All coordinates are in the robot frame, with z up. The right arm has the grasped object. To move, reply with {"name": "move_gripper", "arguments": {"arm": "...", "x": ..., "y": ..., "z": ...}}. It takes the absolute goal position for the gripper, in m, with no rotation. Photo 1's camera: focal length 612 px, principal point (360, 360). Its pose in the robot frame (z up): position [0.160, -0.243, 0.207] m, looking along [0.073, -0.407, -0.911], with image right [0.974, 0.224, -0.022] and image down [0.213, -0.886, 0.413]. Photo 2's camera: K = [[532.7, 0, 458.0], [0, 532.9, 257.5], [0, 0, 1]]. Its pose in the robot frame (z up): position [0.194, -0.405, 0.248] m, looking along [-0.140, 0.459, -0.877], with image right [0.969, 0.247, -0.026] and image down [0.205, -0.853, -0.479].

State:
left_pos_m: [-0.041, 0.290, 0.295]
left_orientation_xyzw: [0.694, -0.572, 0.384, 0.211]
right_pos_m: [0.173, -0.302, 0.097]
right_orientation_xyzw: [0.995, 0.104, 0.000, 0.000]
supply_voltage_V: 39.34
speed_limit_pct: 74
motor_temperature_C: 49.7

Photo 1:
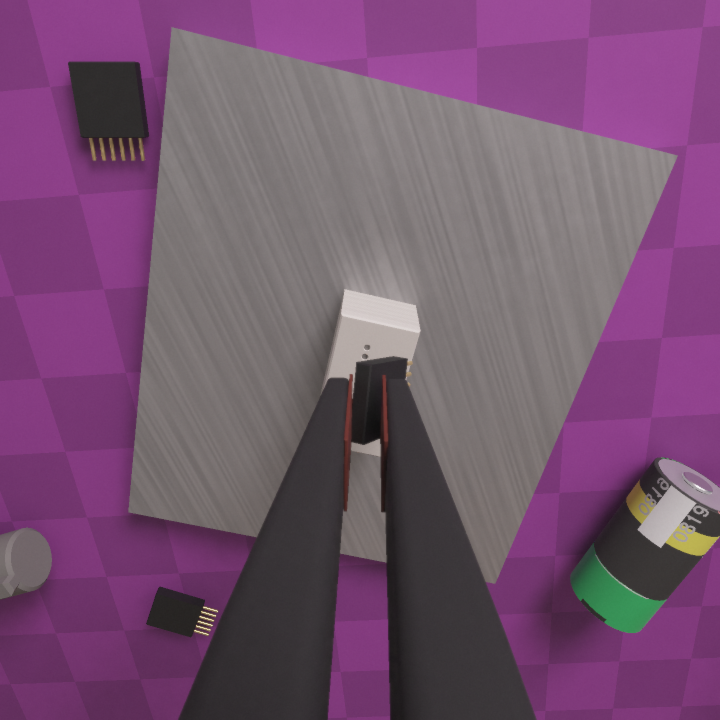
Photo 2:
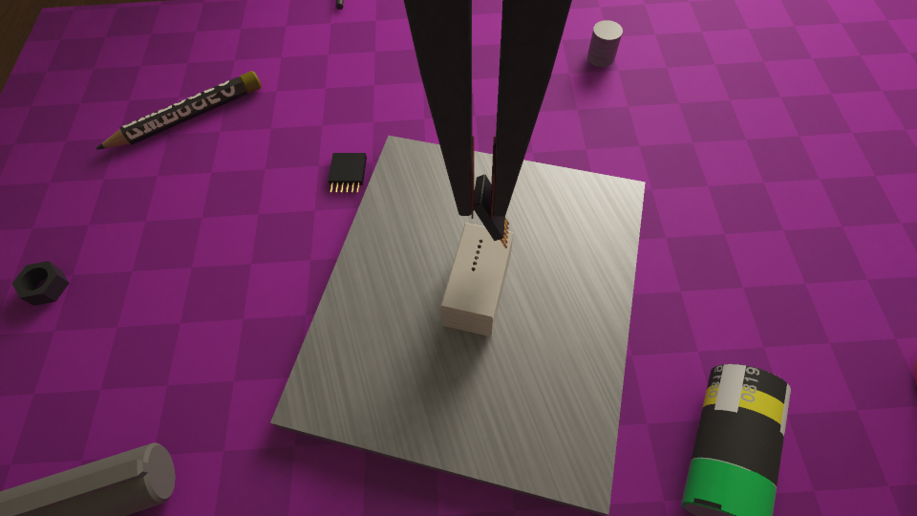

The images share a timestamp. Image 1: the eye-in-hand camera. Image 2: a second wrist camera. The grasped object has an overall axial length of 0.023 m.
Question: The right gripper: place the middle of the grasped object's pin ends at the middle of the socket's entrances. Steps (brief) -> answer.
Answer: Now at [0.173, -0.302, 0.097]
Move by [-0.010, -0.004, -0.013]
x: 0.173 - 0.010 = 0.163
y: -0.302 - 0.004 = -0.306
z: 0.097 - 0.013 = 0.084
Final answer: {"name": "move_gripper", "arguments": {"arm": "right", "x": 0.163, "y": -0.306, "z": 0.084}}
